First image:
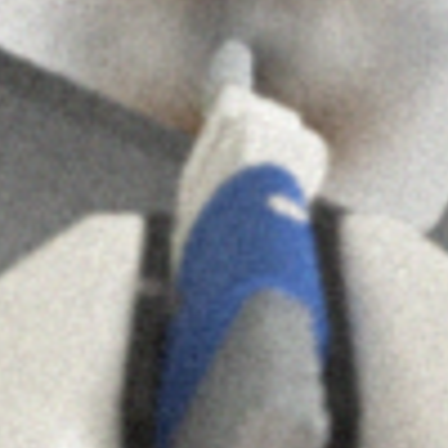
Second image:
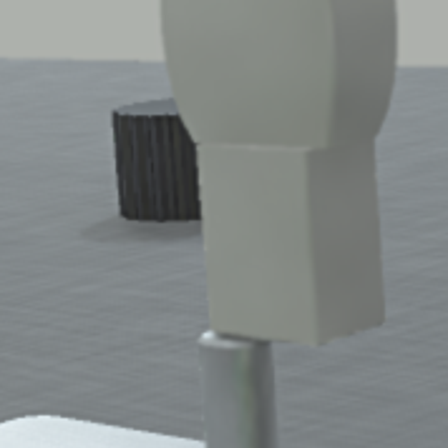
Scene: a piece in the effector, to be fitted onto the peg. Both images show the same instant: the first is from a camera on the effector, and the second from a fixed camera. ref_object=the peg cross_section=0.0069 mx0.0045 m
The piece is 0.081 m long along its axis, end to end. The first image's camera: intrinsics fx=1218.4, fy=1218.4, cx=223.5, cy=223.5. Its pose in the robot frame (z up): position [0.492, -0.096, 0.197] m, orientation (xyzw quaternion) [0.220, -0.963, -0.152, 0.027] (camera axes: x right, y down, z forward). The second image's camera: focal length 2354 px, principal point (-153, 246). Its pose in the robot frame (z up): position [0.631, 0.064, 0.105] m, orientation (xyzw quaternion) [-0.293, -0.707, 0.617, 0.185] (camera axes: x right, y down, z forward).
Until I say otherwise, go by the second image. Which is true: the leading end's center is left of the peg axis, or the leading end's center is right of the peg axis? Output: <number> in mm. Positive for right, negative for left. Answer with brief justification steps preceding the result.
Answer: Leading end at (297, 329), peg at (233, 335)
Gap along the axis ≈ 0.1 mm
Pushed straight on, it lands at (297, 330)
Its miss has a component of 64.2 px right
Scale that way ≈ 11.82 px/mm
Offset = 64.2 / 11.82 = 5.4 mm
So: 5.4

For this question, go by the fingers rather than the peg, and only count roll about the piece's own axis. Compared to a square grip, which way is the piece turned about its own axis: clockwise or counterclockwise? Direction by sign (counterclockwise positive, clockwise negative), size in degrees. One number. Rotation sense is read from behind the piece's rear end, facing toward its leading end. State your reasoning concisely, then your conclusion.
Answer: Across its leading end, its midline runs from (243, 322) to (354, 335)
Square in the fingers, that would run from (229, 329) to (368, 328)
So it's rolled about 26° clockwise
So: -26
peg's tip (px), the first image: (226, 101)
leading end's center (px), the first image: (241, 145)
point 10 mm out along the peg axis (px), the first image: (225, 121)
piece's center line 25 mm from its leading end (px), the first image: (241, 208)
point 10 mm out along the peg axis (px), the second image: (225, 222)
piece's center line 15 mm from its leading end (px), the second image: (285, 157)
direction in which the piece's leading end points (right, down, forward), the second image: [0.10, 0.98, 0.17]
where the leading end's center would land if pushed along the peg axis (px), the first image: (241, 145)

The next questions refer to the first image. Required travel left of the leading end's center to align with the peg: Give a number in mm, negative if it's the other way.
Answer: 1.7

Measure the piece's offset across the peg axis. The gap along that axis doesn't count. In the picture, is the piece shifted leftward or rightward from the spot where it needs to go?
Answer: It's shifted rightward.
